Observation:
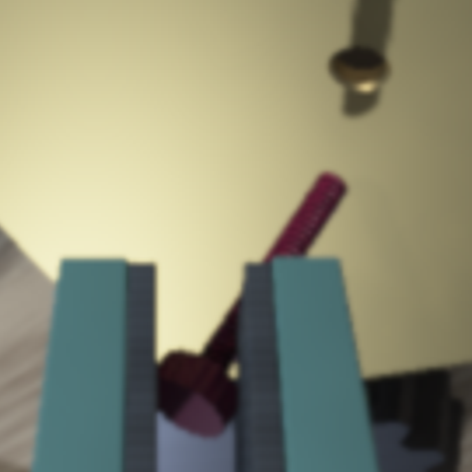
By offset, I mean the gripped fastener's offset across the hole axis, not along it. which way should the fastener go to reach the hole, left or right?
right

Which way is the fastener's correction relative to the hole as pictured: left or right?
Right

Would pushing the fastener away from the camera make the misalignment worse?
Yes

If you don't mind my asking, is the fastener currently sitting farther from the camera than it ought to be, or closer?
farther

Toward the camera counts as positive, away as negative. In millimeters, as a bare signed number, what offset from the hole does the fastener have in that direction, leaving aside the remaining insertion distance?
-10.7

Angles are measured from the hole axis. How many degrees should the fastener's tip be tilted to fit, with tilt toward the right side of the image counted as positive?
-21°

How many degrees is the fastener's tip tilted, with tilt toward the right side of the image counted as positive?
21°

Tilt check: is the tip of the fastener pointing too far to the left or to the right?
right
